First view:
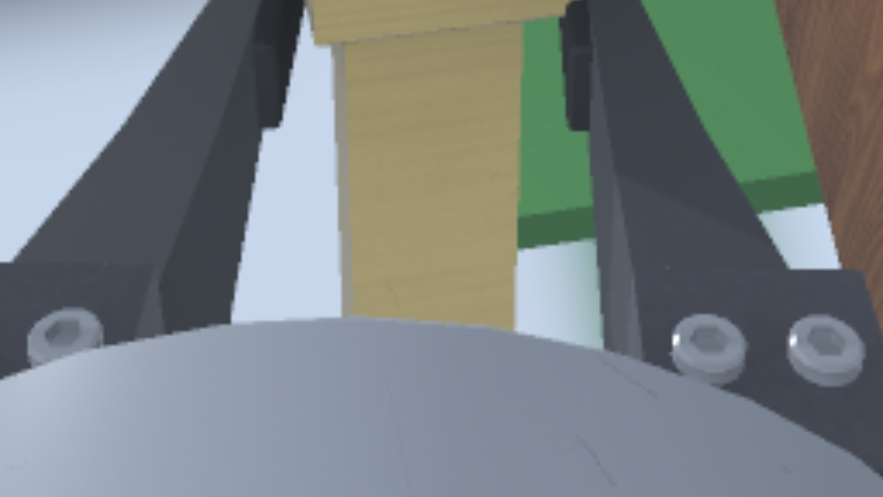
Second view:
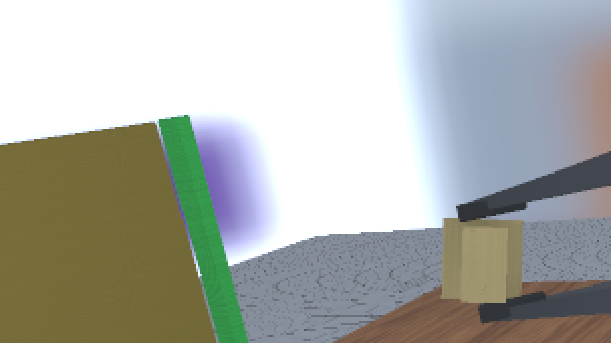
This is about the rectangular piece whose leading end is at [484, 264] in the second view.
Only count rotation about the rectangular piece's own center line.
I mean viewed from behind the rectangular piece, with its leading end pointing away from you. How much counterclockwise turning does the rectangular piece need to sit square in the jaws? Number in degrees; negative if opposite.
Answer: -14
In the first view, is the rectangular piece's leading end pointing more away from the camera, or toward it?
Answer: away
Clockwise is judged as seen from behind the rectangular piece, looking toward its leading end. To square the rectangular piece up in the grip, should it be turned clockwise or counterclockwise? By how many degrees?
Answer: clockwise, 14°
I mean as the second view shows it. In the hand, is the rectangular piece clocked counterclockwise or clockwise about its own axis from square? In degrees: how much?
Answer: clockwise, 14°
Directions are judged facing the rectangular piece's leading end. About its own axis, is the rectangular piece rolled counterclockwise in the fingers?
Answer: no
